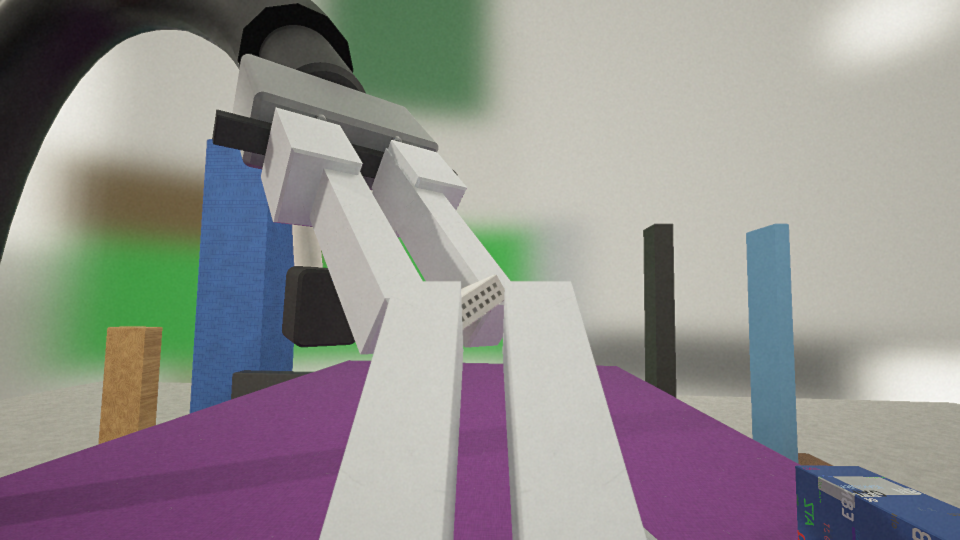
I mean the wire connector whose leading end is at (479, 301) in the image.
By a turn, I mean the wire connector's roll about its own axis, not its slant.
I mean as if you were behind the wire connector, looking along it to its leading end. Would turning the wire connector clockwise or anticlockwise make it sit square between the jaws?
Anticlockwise
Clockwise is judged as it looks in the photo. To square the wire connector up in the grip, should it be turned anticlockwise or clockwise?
Clockwise
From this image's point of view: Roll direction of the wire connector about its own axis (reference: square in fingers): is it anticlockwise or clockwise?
Anticlockwise
